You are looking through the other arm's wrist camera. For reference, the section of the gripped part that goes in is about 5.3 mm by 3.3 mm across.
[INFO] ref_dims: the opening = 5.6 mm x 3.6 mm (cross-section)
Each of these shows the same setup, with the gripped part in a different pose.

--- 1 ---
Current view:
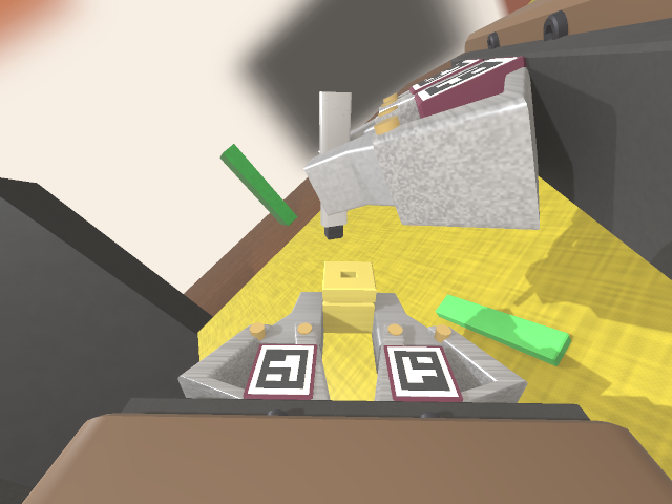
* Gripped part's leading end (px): (333, 237)

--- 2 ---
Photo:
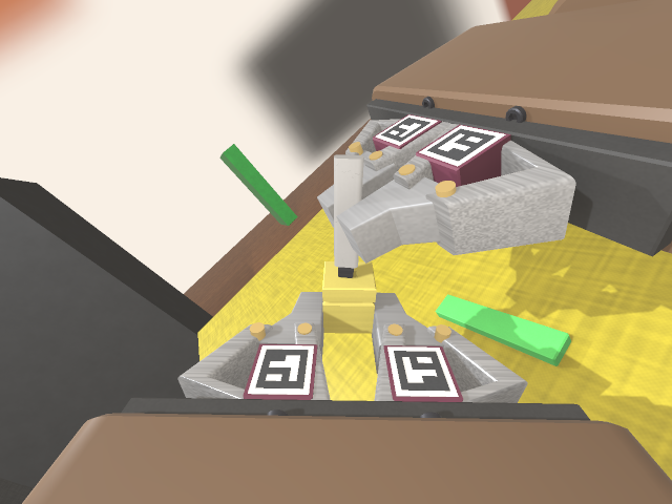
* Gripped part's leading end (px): (345, 275)

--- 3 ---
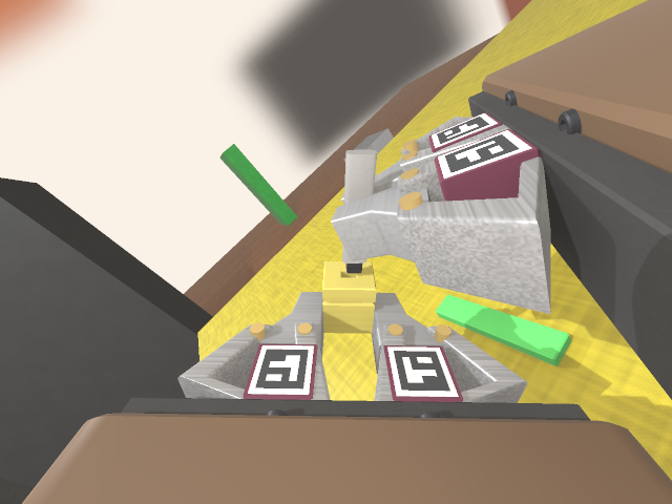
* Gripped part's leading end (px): (353, 270)

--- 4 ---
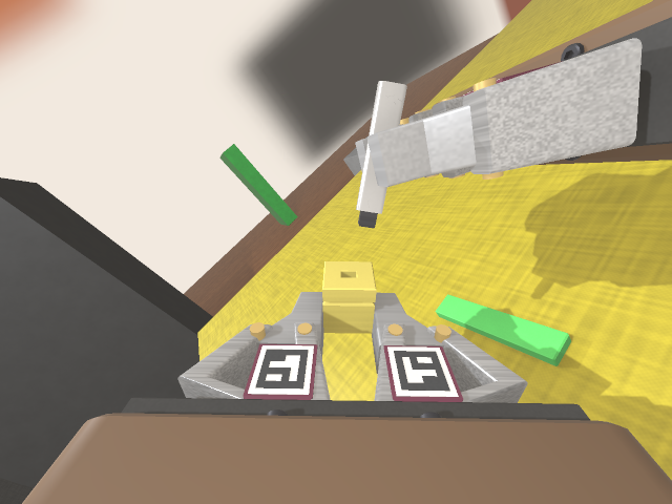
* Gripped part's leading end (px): (366, 226)
